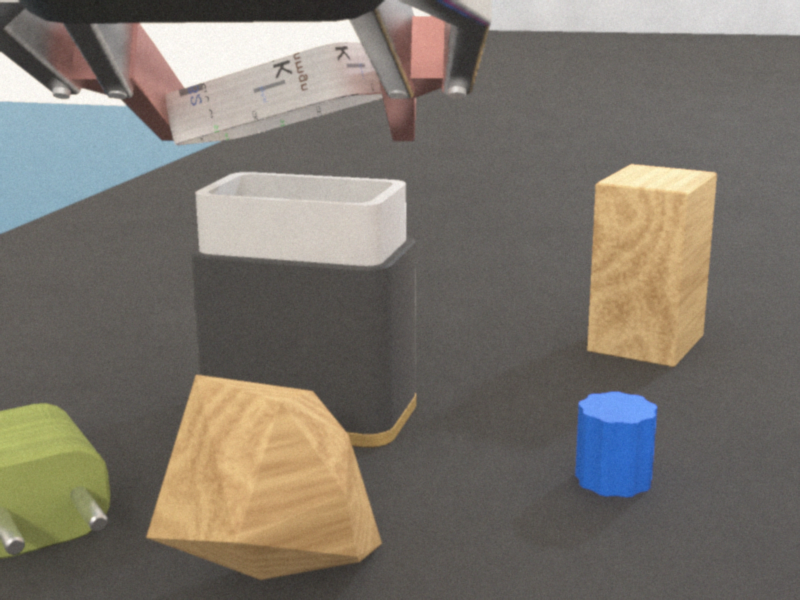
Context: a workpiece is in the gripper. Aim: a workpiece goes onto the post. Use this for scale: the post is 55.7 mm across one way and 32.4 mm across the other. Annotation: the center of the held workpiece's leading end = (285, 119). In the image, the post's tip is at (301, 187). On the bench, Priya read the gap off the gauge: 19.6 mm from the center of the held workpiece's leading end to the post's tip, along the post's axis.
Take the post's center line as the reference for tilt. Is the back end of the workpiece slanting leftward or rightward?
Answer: It slants leftward.

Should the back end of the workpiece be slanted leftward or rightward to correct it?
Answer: It should be slanted rightward.

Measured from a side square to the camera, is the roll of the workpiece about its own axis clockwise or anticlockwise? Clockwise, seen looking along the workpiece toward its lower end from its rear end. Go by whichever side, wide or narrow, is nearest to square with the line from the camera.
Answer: Clockwise

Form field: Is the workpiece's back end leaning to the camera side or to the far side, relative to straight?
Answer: The back end leans 14° to the far side.

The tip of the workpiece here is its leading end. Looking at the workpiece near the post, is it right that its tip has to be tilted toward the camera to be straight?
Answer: No

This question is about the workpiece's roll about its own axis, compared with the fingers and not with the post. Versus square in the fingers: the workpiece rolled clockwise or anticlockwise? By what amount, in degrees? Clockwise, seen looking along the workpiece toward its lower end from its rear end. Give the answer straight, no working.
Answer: 21° clockwise

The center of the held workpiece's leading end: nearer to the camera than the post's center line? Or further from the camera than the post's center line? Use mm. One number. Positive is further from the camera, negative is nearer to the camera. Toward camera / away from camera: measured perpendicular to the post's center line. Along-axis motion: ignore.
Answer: 2.0

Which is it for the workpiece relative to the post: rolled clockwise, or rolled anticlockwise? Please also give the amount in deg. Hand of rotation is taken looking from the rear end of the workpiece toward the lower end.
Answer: 8° clockwise

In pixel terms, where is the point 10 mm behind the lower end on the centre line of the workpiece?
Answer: (277, 84)

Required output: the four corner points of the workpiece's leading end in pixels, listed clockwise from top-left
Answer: (165, 147), (345, 95), (404, 92), (236, 139)

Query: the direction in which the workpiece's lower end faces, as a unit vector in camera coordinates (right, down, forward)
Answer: [0.23, 0.97, 0.10]

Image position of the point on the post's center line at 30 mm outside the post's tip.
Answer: (298, 83)

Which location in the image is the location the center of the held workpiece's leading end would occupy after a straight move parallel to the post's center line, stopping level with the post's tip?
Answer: (288, 186)

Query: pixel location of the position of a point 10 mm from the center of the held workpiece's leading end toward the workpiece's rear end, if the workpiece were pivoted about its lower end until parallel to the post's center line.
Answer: (284, 84)

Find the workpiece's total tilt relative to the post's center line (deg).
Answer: 18
